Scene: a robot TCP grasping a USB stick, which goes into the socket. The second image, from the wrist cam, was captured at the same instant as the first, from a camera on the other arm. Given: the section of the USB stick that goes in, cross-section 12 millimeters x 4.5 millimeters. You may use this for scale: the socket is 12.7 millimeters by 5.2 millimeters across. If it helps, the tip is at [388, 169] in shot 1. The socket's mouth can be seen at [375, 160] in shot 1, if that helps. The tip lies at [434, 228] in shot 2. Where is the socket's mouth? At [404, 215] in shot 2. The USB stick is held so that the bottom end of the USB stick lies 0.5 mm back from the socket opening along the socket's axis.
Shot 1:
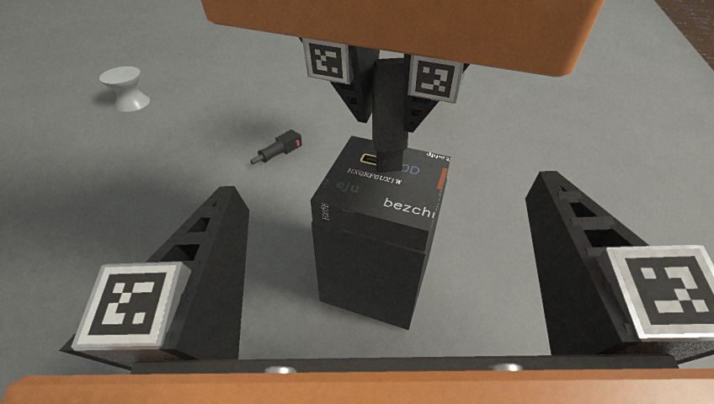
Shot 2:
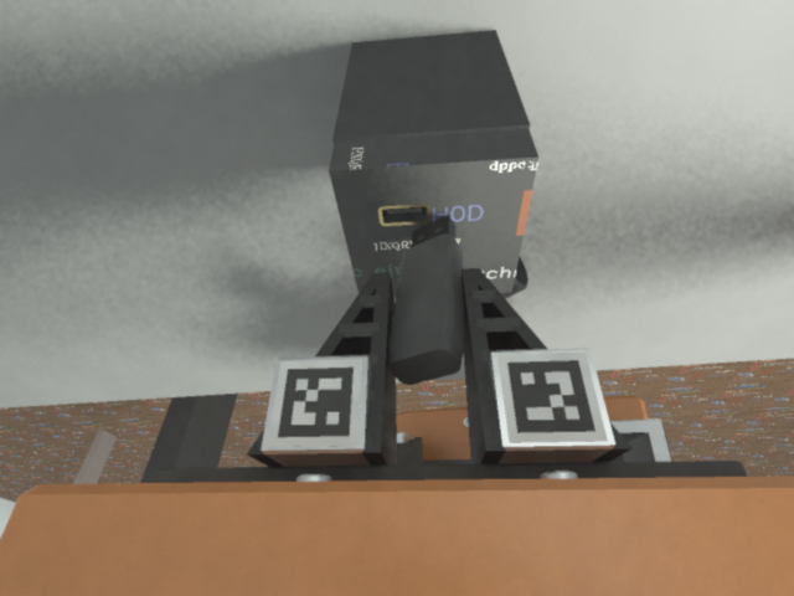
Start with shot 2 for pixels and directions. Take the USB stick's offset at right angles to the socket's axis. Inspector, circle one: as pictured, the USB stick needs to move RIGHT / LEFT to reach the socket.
Left

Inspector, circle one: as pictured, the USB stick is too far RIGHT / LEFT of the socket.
Right

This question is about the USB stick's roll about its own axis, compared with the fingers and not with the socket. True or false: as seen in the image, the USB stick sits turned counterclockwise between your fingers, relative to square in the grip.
True

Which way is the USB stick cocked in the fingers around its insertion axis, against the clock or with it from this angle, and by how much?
Against the clock, 27°

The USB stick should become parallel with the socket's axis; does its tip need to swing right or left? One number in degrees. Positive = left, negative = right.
5

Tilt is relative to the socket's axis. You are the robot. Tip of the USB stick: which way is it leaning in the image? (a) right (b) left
a

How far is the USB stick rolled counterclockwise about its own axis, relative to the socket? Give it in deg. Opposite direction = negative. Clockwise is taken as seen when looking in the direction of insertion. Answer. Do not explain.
27

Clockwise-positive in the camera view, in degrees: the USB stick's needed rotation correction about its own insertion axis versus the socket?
27°

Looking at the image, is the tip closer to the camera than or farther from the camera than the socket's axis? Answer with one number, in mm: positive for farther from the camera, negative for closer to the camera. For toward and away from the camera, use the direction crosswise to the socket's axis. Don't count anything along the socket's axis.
4.9

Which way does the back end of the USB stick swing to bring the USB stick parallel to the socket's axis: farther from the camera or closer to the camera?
farther

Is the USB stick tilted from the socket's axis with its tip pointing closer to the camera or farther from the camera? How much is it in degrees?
farther, 8 deg
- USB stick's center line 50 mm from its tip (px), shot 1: [392, 61]
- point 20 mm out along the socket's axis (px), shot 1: [377, 125]
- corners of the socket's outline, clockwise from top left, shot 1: [365, 154], [389, 160], [386, 166], [361, 160]
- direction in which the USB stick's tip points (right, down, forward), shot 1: [0.02, 0.81, 0.58]
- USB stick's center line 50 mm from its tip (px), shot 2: [424, 367]
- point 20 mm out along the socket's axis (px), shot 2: [404, 266]
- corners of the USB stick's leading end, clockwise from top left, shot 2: [412, 230], [449, 214], [456, 226], [419, 241]
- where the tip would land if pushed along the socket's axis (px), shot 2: [434, 227]
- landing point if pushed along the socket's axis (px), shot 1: [388, 170]
